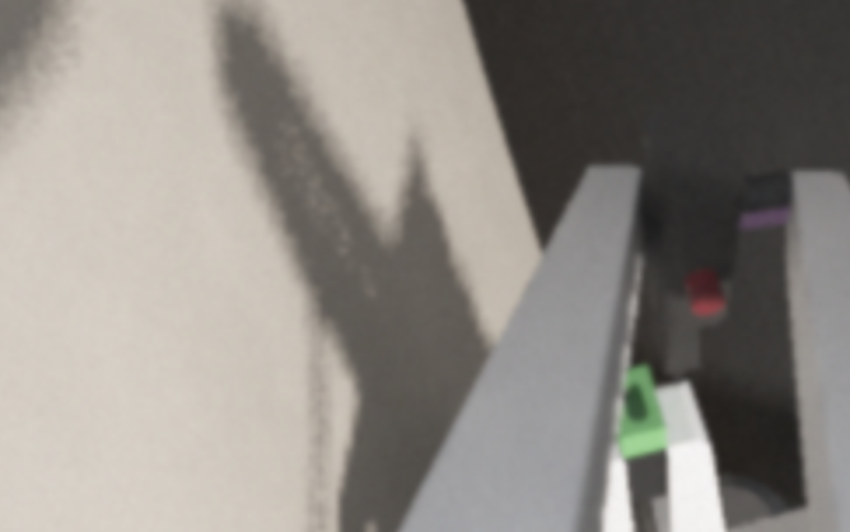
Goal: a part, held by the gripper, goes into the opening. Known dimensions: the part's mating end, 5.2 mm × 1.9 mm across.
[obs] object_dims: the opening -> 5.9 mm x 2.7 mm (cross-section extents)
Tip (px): [673, 366]
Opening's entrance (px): [634, 401]
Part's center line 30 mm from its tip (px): [688, 210]
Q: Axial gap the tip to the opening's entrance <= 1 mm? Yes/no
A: No
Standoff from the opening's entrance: 7.4 mm
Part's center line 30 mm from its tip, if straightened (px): [673, 223]
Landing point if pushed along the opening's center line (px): [673, 393]
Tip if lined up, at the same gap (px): [632, 374]
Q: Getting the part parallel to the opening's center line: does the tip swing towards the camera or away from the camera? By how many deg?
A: Away, 3°
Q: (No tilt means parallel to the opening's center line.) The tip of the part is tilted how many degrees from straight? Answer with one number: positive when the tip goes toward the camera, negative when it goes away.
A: +3°
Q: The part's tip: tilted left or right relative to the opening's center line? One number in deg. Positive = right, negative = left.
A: -3
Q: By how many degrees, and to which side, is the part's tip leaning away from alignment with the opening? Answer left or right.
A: 3 degrees, left
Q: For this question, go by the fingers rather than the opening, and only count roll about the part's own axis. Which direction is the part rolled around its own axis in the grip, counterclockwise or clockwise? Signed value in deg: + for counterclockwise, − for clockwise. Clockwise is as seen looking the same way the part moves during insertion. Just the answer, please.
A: 15
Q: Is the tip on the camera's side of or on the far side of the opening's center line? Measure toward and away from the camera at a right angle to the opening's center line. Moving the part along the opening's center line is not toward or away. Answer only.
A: Far side
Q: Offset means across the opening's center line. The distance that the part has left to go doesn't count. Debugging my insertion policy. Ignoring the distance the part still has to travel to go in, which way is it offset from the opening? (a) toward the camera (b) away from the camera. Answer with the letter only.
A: b
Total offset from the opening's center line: 5.1 mm
